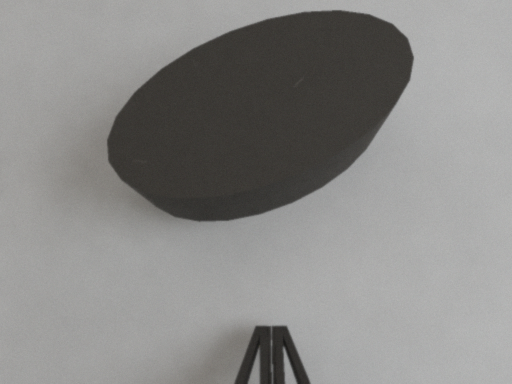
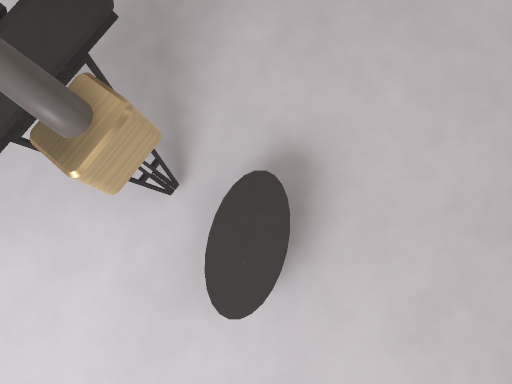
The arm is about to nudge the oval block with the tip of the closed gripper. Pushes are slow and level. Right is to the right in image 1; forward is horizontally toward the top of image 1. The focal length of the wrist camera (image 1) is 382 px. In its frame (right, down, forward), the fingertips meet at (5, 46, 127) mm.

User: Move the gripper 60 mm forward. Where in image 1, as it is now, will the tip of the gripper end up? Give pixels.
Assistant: (269, 160)

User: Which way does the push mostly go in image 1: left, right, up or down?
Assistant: up

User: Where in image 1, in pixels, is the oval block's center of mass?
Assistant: (263, 123)

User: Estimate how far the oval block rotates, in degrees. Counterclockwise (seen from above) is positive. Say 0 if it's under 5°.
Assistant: 0
